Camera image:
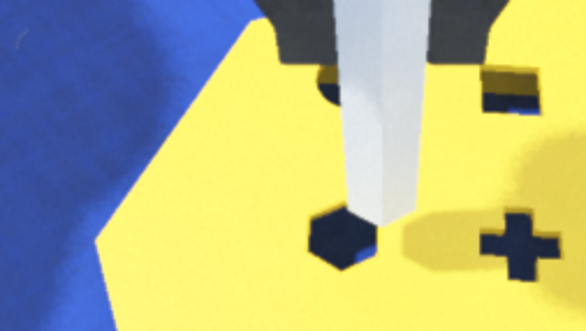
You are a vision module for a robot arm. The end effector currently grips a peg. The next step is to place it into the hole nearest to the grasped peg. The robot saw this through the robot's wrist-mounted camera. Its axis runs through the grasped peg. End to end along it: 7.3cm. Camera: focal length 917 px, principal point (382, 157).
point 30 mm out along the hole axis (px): (347, 162)
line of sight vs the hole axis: 28 deg
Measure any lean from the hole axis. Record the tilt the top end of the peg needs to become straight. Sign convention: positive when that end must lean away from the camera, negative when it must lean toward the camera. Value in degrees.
3°
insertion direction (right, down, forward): [-0.06, 0.54, 0.84]
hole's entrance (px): (343, 234)
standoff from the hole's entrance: 24 mm
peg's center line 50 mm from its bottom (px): (382, 40)
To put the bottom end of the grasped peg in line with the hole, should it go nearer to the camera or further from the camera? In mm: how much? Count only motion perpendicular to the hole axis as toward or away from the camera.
further, 2 mm
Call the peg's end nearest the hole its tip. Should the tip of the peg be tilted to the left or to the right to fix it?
The tip should be tilted to the left.
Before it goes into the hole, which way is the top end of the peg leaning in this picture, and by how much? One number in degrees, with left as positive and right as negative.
3°
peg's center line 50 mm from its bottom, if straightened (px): (402, 30)
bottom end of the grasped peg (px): (382, 193)
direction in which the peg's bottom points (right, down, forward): [0.00, 0.51, 0.86]
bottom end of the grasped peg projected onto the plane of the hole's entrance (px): (375, 247)
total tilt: 4 deg
